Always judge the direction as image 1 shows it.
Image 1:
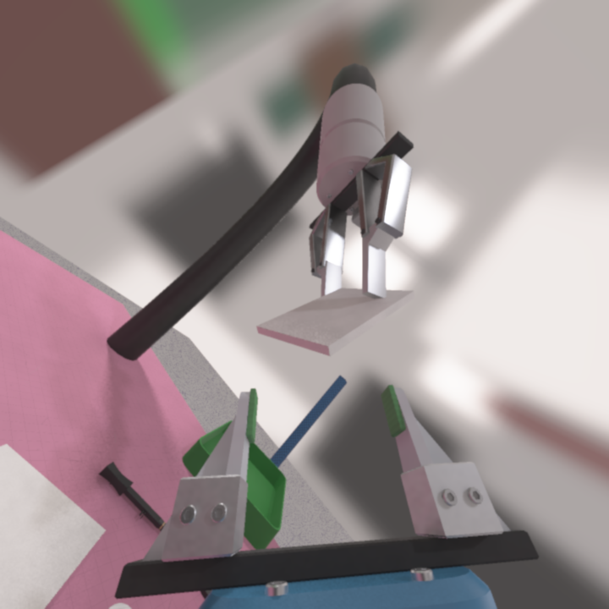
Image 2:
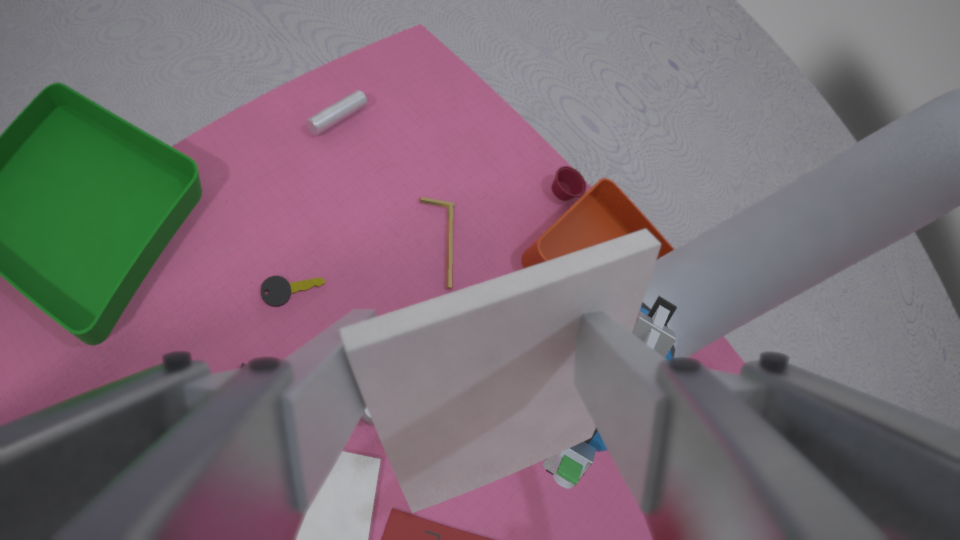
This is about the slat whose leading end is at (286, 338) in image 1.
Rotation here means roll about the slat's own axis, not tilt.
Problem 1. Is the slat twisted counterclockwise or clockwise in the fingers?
clockwise
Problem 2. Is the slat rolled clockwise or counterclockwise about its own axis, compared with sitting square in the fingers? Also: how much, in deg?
clockwise, 23.9 degrees
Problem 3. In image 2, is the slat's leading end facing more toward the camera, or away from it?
away
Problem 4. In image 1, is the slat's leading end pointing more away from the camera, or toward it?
toward
